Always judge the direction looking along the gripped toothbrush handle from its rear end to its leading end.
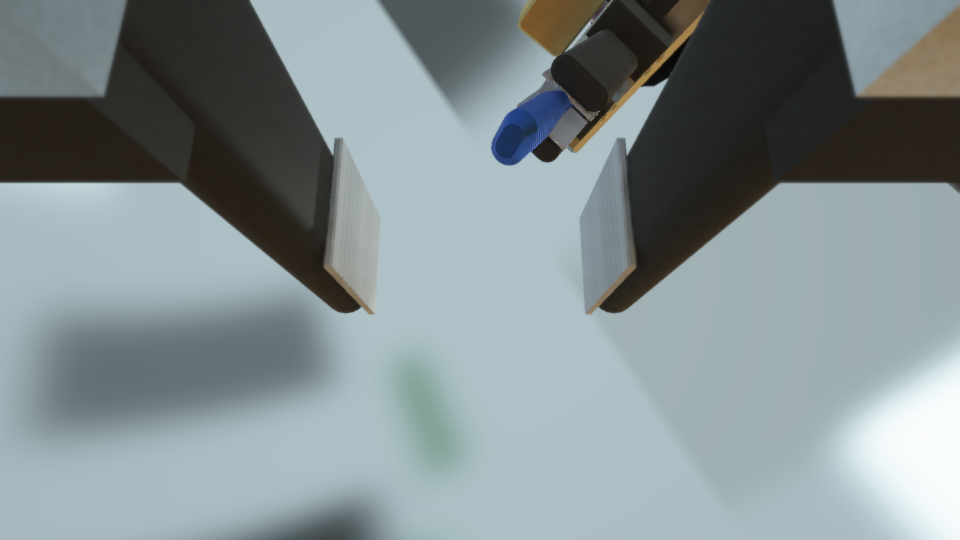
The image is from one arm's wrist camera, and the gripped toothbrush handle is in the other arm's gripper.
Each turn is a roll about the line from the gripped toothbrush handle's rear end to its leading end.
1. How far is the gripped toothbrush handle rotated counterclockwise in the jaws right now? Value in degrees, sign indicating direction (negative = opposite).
-10
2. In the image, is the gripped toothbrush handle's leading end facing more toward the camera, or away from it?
toward
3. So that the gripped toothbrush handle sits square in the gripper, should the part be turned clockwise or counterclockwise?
counterclockwise
